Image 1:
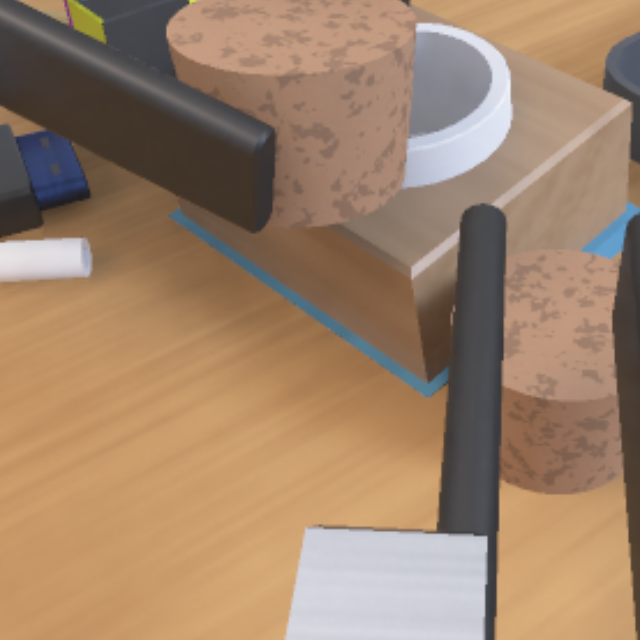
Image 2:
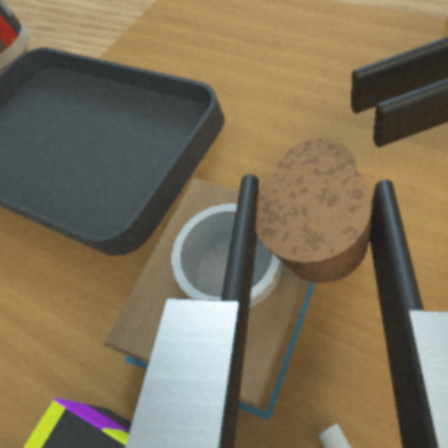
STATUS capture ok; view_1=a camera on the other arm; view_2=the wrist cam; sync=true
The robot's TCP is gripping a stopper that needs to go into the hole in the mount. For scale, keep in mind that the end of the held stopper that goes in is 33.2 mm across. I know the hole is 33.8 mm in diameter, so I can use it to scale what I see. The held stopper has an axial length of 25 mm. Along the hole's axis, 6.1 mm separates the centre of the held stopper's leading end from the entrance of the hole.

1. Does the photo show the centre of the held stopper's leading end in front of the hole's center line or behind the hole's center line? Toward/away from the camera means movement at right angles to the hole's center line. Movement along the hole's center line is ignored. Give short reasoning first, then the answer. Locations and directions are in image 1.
Image 1: leading end at [306, 174], hole at [399, 81]
Image 2: leading end at [323, 240], hole at [226, 251]
Let g be the gap along the axis, d the offset away from image 1's camera, and s the offset to the right in image 1
s ≈ -18.1 mm
In image 1 it looks -12.3 mm out along the axis: 0.83 g + 0.56 d + 0.03 s = -12.3
In image 2 it looks 31.8 mm across the axis (right is positive): -0.99 d - 0.13 s = 31.8
Solving: g = 5.9 mm, d = -29.7 mm
So: In front
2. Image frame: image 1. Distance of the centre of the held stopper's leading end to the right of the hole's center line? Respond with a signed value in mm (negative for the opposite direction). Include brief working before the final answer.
Leading end at [306, 174], hole at [399, 81]
Gap along the axis ≈ 6.1 mm
Pushed straight in, it lands at [313, 204]
Its miss has a component of 105.8 px to the left
Scale that way ≈ 5.86 px/mm
Offset = 105.8 / 5.86 = 18.1 mm
So: -18.1
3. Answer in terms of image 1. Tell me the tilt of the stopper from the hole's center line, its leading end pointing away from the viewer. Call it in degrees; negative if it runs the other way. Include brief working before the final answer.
If it were straight, the stopper would be seen about 52° from end-on
It's seen about 61° from end-on
Its rear end leans 61 - 52 = 9° away from the viewer, so its leading end points toward the viewer
So: -9
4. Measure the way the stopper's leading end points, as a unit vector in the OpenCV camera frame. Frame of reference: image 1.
[-0.01, 0.80, 0.60]
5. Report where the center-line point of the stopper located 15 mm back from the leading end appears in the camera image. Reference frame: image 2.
[315, 220]
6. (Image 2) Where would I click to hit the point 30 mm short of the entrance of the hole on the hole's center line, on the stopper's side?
[208, 212]
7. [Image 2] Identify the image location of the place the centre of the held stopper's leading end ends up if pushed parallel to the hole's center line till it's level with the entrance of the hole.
[322, 247]
